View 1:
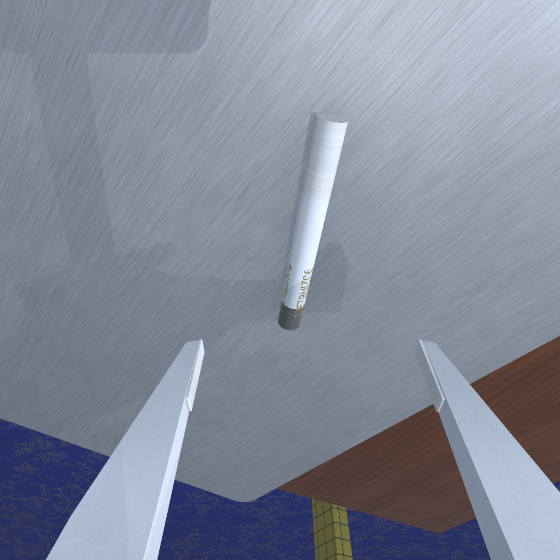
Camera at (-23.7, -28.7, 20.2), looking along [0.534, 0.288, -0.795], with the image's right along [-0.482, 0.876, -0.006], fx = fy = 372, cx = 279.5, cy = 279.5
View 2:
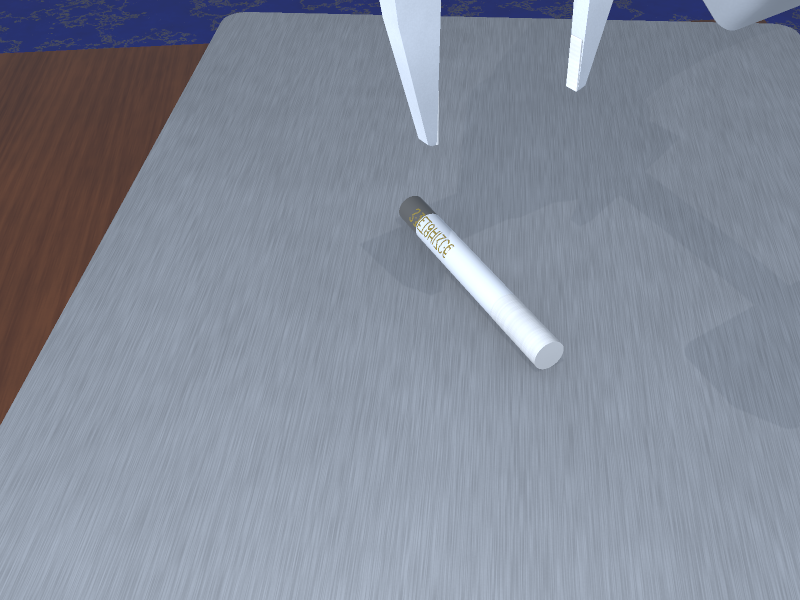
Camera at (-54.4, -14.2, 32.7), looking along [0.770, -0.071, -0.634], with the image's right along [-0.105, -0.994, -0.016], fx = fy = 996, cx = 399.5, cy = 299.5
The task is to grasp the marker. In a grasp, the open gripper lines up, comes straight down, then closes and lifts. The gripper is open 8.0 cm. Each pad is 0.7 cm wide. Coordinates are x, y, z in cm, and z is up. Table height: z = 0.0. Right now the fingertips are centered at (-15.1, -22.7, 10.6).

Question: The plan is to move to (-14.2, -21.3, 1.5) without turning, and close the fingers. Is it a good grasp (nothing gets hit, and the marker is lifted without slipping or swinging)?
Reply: No

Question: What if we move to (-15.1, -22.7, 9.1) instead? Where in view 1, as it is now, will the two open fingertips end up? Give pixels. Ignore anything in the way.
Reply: (209, 319) and (406, 319)

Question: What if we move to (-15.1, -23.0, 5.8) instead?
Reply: (215, 268) and (383, 268)

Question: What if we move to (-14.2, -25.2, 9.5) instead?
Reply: (142, 317) and (344, 317)

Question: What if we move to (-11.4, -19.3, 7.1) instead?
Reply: (248, 359) and (399, 359)
